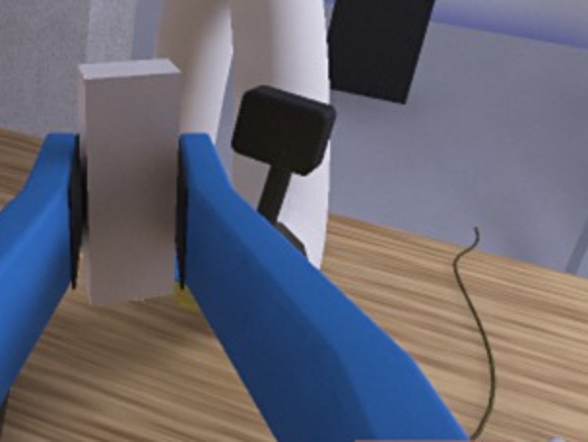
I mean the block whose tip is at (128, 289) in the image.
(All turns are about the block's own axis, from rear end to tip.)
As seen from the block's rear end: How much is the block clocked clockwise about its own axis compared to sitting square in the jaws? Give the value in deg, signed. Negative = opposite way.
-13

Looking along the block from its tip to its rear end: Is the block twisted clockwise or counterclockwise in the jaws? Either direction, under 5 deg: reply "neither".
Clockwise
